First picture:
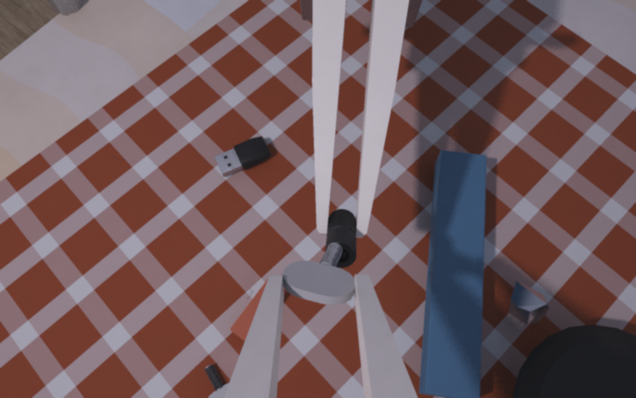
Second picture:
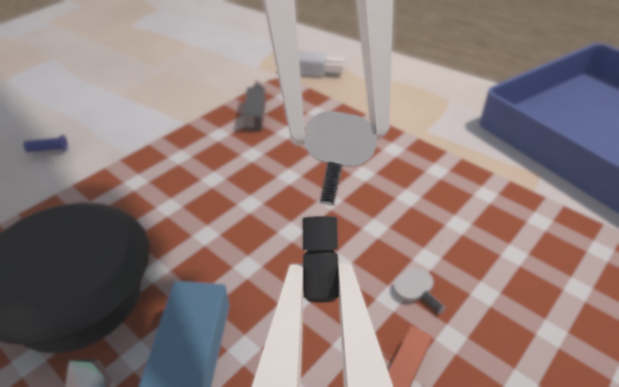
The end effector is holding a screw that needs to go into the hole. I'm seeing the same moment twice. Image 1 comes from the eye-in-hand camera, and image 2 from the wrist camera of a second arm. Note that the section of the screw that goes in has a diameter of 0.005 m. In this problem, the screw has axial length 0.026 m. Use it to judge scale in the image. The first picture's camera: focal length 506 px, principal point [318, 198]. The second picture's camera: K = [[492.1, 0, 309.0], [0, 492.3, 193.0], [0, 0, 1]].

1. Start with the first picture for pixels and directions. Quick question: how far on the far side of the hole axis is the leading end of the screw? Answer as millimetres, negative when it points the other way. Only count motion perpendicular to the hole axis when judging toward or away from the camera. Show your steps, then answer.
The first picture: tip at [335, 249], hole at [340, 255]
The second picture: tip at [326, 204], hole at [319, 217]
Let g be the gap along the axis, d the offset away from the first picture's camera, and s the offset to the right in the first picture
s ≈ -1.9 mm
In the first picture it looks -1.9 mm out along the axis: 0.55 g + 0.84 d + 0.01 s = -1.9
In the second picture it looks 3.6 mm out along the axis: 1.0 g - 0.06 d = 3.6
Solving: g = 3.3 mm, d = -4.4 mm
=> -4.4
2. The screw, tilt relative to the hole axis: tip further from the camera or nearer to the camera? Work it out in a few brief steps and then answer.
Tip at [335, 249]
20 mm back along its center line: [317, 284]
If it were straight, that would be at [333, 287]
The difference has a component of 1.8 px nearer to the camera
At about 2.9 px/mm, that's 1.8 / 2.9 = 0.6 mm
Its rear end leans asin(0.6 / 20) = 2° that way, so its tip points further from the camera
=> Further
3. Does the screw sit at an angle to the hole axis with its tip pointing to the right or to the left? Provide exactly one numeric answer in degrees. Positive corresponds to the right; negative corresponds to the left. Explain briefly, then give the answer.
Tip at [335, 249]
20 mm back along its center line: [317, 284]
If it were straight, that would be at [333, 287]
The difference has a component of 15.6 px to the left
At about 3.57 px/mm, that's 15.6 / 3.57 = 4.4 mm
Its rear end leans asin(4.4 / 20) = 13° that way, so its tip points to the right
=> 13
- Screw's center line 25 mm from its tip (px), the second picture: [344, 118]
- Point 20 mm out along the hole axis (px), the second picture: [318, 149]
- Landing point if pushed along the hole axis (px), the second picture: [327, 216]
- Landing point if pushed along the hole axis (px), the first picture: [335, 243]
